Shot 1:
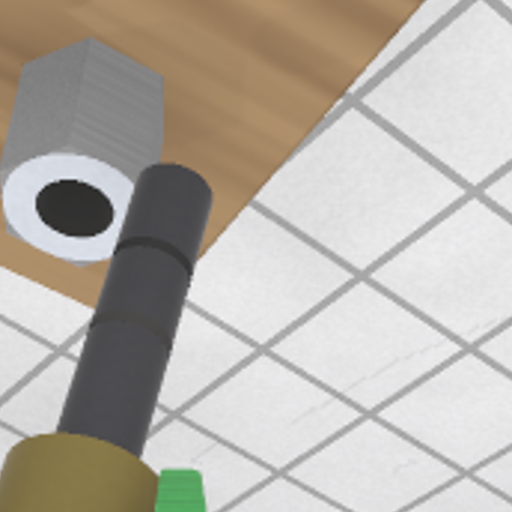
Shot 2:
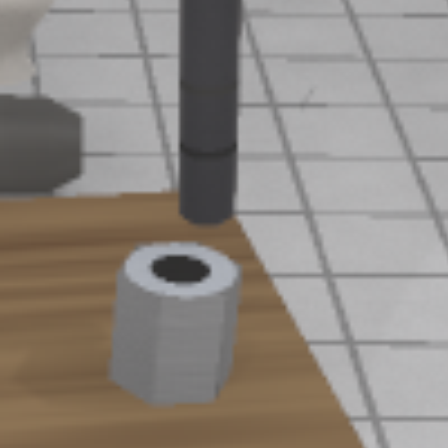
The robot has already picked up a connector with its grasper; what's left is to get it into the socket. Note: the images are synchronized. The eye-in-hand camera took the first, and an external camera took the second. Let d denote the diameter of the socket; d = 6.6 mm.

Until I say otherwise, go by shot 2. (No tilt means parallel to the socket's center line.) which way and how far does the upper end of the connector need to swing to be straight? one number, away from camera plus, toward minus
+5.2°

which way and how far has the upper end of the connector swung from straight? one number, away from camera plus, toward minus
-5.2°

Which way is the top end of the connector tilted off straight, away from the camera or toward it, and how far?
Toward the camera, 5.2 degrees

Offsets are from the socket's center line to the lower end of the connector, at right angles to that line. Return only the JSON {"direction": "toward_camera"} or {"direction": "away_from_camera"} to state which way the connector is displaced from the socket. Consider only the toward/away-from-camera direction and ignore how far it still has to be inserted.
{"direction": "away_from_camera"}

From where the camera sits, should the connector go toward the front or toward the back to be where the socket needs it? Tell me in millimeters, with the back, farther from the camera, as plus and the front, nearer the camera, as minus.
-10 mm

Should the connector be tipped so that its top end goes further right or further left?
right

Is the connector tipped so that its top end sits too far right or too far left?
left

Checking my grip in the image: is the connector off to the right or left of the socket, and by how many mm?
Right, 2 mm

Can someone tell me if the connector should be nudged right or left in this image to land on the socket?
It should be nudged left.
